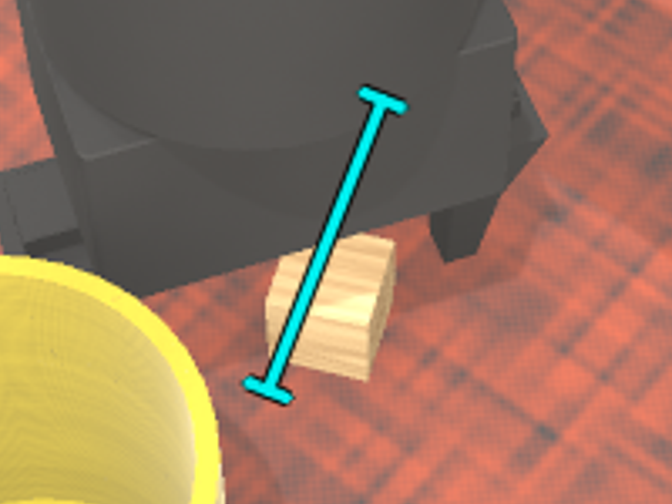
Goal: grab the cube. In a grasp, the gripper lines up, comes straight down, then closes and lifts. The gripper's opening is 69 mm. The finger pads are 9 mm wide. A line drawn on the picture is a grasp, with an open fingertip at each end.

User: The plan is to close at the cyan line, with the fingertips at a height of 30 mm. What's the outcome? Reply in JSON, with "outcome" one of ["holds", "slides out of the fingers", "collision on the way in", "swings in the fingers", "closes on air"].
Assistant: {"outcome": "closes on air"}
